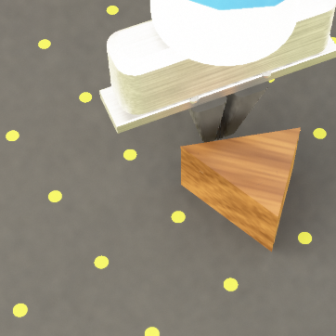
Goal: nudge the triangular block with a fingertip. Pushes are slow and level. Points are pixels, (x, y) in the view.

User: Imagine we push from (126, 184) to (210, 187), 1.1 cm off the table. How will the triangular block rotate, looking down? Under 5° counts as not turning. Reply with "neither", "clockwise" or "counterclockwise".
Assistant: clockwise
